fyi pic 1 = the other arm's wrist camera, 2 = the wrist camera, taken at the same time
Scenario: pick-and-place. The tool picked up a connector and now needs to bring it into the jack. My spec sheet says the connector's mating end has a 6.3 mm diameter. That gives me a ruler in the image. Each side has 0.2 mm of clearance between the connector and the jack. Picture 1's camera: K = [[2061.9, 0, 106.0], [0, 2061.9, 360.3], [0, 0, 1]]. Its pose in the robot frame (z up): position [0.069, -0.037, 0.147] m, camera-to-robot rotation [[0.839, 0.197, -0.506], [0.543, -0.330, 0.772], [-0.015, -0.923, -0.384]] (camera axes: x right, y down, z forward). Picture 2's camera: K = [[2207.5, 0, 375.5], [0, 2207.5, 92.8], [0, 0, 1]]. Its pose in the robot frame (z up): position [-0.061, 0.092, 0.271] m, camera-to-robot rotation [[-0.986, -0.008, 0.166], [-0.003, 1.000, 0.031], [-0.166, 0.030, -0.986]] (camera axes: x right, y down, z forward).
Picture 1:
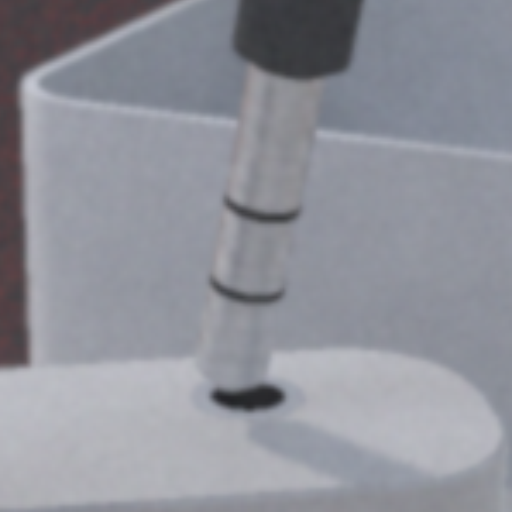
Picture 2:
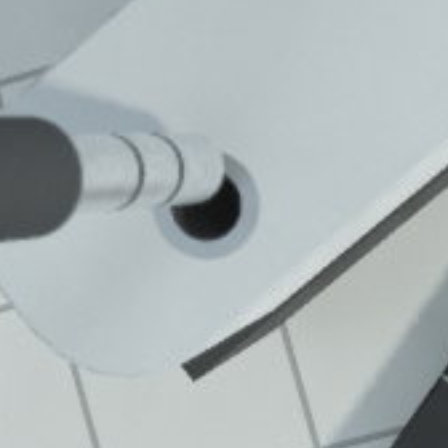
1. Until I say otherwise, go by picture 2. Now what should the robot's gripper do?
Tilt the connector's tail end 11 degrees right, pivoting on its tip. Move the connector 4 mm down in the image. Then push it straight in.
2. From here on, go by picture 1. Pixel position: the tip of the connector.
(229, 377)
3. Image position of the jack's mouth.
(247, 396)
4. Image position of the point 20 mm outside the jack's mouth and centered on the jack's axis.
(250, 178)
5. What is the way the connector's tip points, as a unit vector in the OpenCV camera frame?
[-0.13, 0.85, 0.50]
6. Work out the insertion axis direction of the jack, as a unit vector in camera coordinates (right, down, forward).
[0.01, 0.92, 0.38]
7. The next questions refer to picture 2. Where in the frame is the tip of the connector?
(196, 167)
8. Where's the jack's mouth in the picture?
(206, 204)
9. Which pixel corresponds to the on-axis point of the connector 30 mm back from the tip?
(28, 177)
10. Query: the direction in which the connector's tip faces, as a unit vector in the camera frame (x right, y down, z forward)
[0.36, 0.01, 0.93]
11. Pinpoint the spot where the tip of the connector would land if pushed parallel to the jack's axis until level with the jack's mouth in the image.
(204, 165)
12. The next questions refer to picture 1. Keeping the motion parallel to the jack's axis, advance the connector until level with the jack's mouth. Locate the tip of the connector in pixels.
(229, 411)
